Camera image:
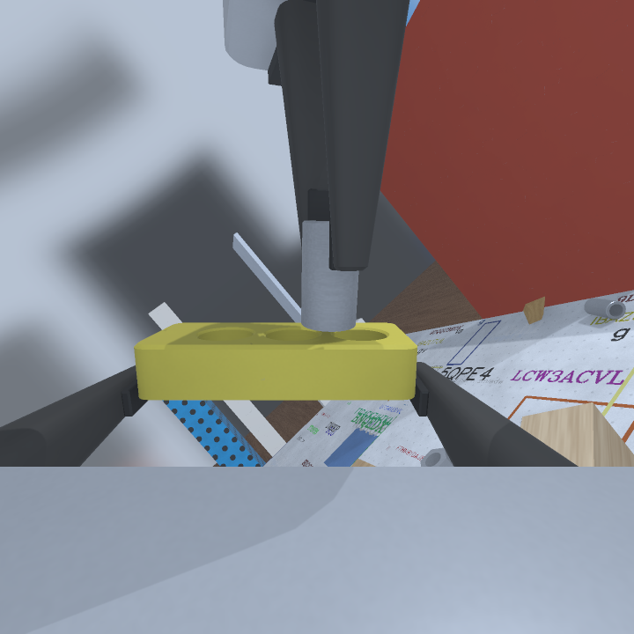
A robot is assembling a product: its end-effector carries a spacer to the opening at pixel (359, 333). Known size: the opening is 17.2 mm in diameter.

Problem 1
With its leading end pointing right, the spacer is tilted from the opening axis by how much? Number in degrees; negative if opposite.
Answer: -2
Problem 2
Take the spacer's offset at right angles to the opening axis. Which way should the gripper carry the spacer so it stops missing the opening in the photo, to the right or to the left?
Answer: It should carry it to the right.
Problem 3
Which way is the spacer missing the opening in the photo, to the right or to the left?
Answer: It's missing it to the left.
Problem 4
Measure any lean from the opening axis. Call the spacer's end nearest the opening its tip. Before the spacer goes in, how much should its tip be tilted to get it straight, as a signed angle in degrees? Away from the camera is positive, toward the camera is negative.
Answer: -5°
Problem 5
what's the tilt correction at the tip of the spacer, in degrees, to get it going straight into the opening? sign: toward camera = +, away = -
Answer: +5°
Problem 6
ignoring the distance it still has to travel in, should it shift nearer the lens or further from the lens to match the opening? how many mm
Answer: further from the lens, 4.0 mm
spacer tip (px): (328, 323)
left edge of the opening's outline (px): (332, 332)
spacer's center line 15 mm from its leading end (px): (330, 274)
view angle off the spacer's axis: 73 deg
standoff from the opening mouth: 4.0 mm
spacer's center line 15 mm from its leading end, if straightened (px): (328, 274)
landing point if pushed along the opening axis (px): (328, 335)
